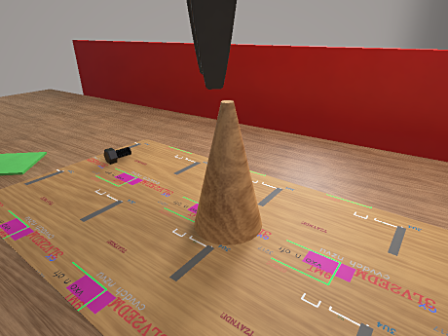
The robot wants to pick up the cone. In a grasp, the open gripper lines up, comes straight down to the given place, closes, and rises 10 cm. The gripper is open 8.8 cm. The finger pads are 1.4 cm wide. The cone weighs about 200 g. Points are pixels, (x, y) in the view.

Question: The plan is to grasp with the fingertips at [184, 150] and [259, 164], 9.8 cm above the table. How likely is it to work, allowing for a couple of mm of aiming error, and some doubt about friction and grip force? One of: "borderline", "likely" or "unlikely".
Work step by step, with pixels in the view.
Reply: Way in: clear.
The fingers overlap it by 1.1 cm from their tips.
They meet a corner or a slope.
That's too steep for friction to hold.
Answer: unlikely
